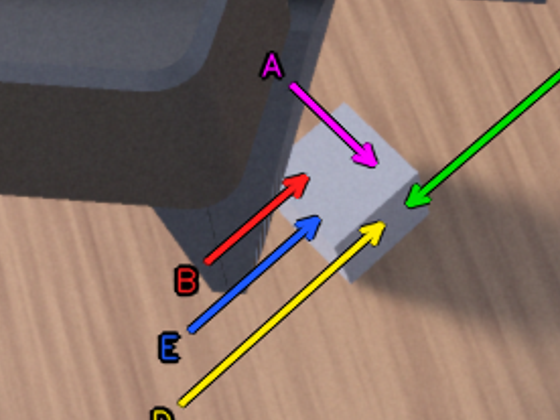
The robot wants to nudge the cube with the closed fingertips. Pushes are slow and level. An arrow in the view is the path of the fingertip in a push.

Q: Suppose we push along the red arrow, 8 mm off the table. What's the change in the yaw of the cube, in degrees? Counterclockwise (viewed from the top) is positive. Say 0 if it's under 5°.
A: -51
